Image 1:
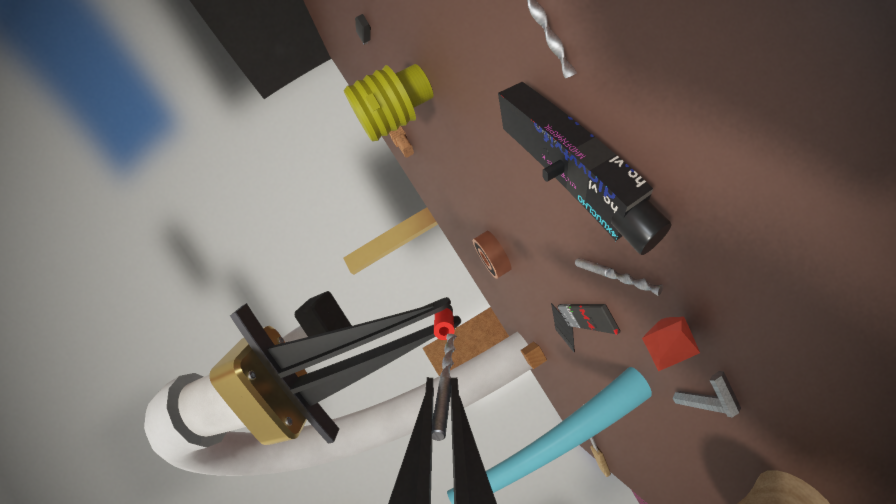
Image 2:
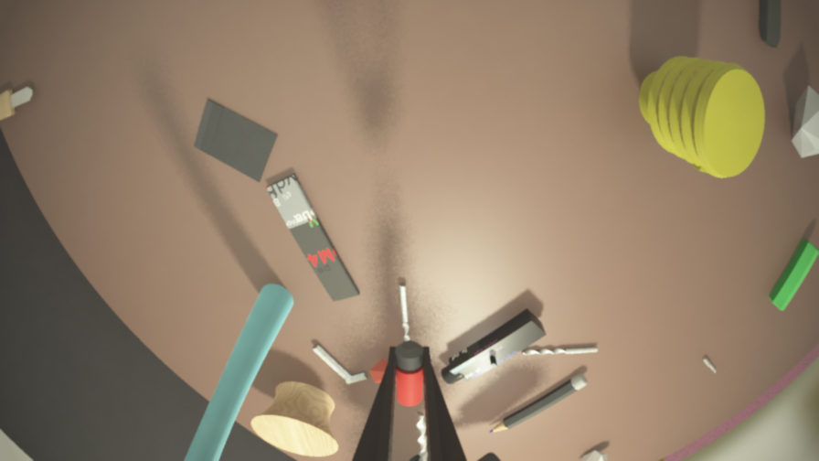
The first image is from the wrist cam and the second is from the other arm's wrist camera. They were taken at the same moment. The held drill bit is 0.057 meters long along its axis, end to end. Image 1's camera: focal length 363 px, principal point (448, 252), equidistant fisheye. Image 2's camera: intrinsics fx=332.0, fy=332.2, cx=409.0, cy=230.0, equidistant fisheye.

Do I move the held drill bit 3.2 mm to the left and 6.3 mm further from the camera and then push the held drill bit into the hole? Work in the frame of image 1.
Not yet. Tilt the held drill bit's rear end 5° to the right, pivoting on its leading end. Then make that move, and push it straight in.
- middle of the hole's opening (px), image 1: (444, 331)
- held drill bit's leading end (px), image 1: (451, 335)
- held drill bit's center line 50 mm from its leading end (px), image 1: (440, 419)
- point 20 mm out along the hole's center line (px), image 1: (444, 355)
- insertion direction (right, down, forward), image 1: [-0.01, -0.27, 0.96]
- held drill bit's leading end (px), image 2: (420, 413)
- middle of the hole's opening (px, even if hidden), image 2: (409, 397)
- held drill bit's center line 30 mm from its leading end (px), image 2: (423, 457)
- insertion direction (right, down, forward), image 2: [0.00, -0.95, -0.30]
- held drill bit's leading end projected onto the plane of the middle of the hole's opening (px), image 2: (421, 386)
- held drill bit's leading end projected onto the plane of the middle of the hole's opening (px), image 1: (450, 318)
